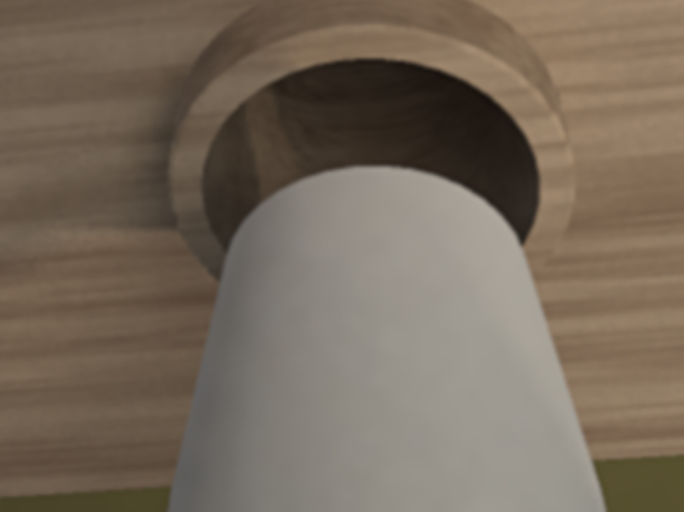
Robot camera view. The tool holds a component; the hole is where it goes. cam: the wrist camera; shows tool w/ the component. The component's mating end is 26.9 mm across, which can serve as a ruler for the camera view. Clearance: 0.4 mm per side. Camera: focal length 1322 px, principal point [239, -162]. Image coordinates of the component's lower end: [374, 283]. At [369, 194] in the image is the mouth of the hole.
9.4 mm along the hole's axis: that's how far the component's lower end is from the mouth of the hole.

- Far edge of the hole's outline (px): [374, 316]
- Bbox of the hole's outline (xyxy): [201, 57, 540, 316]
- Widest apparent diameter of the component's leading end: 302 px
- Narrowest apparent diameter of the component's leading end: 221 px
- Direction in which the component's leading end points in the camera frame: [0.06, -0.46, 0.89]
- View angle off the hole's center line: 42°
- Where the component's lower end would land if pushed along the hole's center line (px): [371, 196]
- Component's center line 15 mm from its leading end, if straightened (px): [381, 456]
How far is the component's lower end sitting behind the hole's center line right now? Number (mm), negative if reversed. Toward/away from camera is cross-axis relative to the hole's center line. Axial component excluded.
0.2
